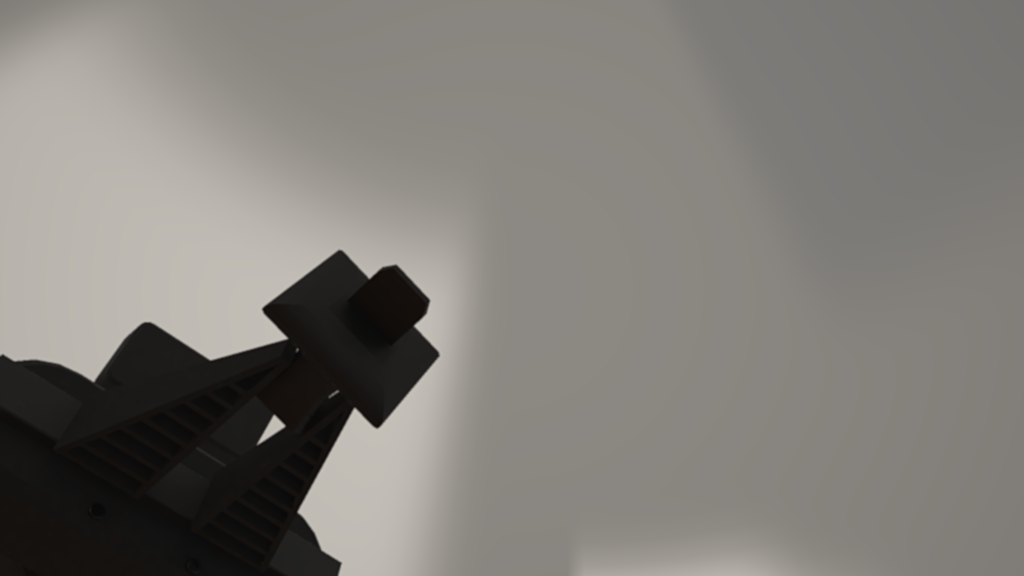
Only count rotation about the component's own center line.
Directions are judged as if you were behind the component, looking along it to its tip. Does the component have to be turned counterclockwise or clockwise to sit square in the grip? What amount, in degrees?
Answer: clockwise, 18.5°
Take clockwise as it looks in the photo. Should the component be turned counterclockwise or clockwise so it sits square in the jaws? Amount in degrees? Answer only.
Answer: counterclockwise, 18.5°
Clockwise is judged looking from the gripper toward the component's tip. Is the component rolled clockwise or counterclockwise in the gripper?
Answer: counterclockwise
